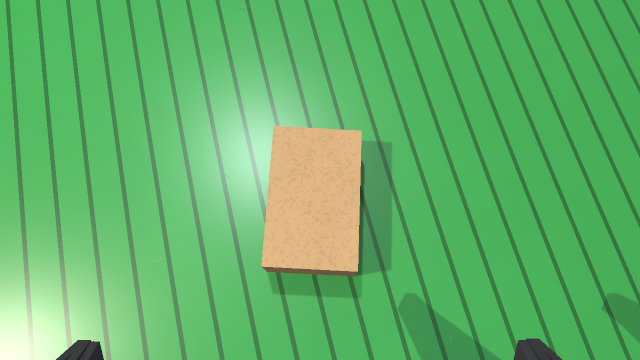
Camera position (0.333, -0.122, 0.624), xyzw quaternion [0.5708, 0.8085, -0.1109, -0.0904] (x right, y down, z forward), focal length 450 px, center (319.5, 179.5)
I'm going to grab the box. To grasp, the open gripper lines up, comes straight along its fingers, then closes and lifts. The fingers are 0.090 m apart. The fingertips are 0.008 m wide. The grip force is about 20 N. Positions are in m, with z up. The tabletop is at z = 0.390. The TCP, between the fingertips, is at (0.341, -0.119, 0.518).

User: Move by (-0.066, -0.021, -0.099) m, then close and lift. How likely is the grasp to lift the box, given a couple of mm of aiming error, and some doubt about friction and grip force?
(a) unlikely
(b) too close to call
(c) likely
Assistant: a
